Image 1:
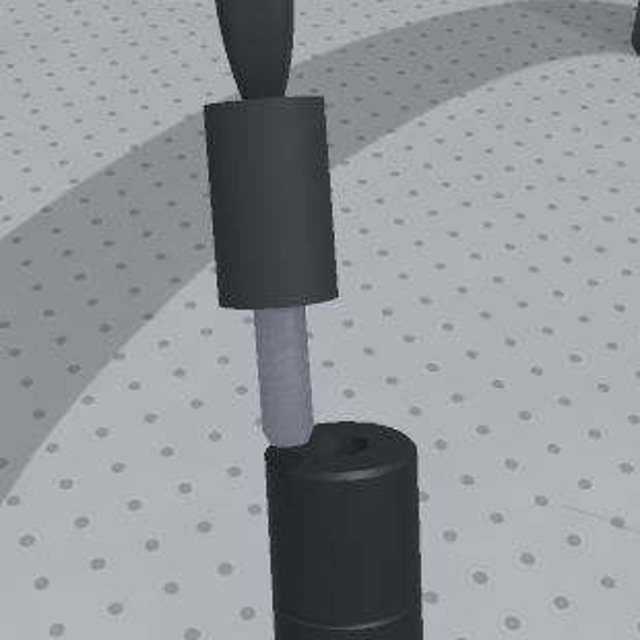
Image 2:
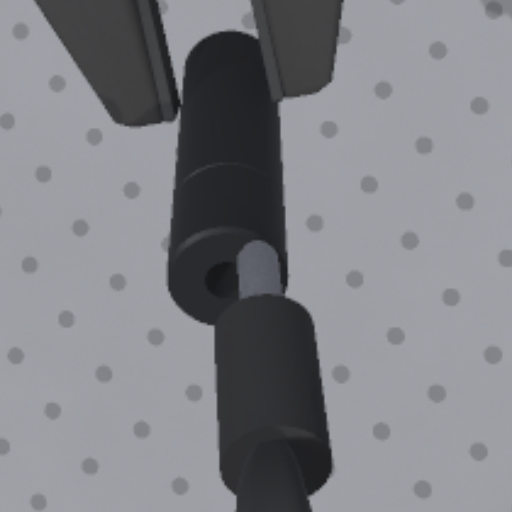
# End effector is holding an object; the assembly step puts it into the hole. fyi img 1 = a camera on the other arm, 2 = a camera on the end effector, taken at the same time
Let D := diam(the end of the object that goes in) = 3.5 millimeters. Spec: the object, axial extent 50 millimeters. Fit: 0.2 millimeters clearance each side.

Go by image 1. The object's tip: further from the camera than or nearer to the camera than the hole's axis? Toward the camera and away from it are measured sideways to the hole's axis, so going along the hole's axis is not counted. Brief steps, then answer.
Image 1: tip at (289, 441), hole at (340, 445)
Image 2: tip at (257, 252), hole at (227, 280)
Let g be the gap along the axis, d the offset away from image 1's camera, and s the offset to the right in image 1
s ≈ -3.6 mm
In image 1 it looks 0.4 mm out along the axis: 0.94 g + 0.35 d + 0.01 s = 0.4
In image 2 it looks -2.4 mm out along the axis: 0.59 g + 0.78 d + 0.2 s = -2.4
Solving: g = 1.8 mm, d = -3.5 mm
Answer: Nearer

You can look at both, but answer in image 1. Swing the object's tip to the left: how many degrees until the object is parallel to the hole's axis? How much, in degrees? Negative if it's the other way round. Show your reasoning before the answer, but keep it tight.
Tip at (289, 441)
20 mm back along its center line: (267, 148)
If it were straight, that would be at (274, 148)
The difference has a component of 7.9 px to the left
At about 15.15 px/mm, that's 7.9 / 15.15 = 0.5 mm
Its tail end leans asin(0.5 / 20) = 1° that way, so its tip points to the right
Answer: +1

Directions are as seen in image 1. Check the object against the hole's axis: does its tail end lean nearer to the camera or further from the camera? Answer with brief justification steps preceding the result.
If it were straight, the object would be seen about 70° from end-on
It's seen about 75° from end-on
Its tail end leans 75 - 70 = 5° further from the camera, so its tip points nearer to the camera
Answer: Further

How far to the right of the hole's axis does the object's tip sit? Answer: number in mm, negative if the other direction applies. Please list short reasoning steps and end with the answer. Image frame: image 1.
Tip at (289, 441), hole at (340, 445)
Gap along the axis ≈ 1.8 mm
Pushed straight in, it lands at (290, 466)
Its miss has a component of 51.0 px to the left
Scale that way ≈ 14.31 px/mm
Offset = 51.0 / 14.31 = 3.6 mm
Answer: -3.6

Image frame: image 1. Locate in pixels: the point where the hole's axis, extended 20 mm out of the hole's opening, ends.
(328, 167)

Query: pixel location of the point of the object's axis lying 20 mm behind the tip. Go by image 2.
(273, 432)

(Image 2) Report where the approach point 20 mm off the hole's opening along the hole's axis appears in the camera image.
(224, 442)

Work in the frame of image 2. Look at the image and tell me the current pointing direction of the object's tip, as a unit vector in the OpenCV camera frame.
[-0.05, -0.47, 0.88]

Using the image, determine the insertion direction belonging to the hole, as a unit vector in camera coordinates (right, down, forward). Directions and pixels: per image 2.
[0.00, -0.38, 0.92]

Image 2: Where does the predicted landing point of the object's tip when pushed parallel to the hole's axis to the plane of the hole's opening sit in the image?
(256, 240)

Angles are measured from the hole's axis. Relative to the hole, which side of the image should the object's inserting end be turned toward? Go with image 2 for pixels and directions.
Right
